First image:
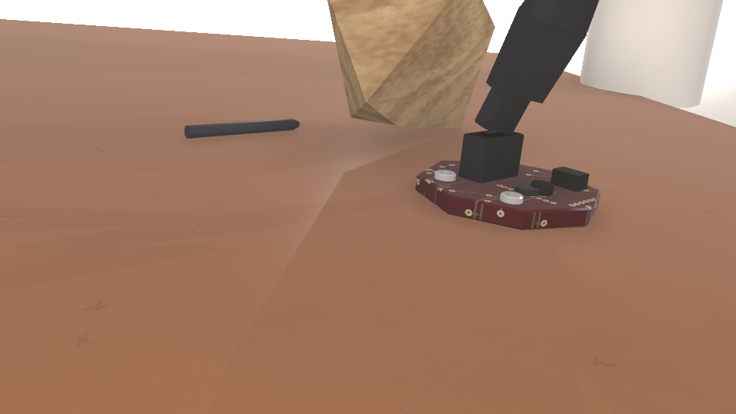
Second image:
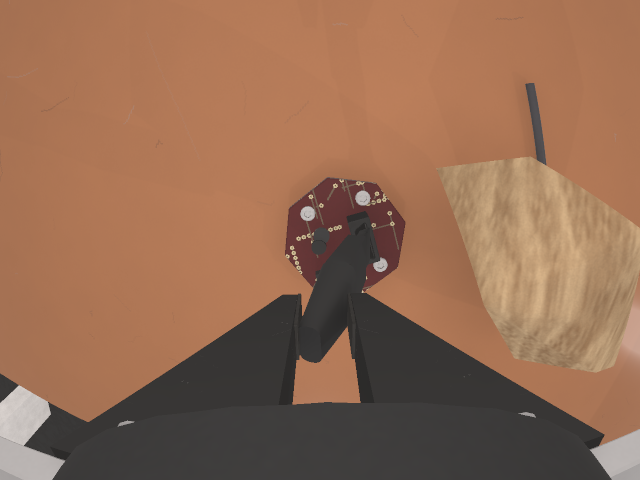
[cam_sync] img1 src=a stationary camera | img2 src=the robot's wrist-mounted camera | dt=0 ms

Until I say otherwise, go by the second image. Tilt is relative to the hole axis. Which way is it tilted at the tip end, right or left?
right

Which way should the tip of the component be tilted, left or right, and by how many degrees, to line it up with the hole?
Left, 20.5 degrees

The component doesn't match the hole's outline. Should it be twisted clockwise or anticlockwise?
anticlockwise

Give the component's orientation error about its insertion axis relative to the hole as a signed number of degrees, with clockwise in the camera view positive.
15.0°

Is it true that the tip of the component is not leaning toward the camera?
No
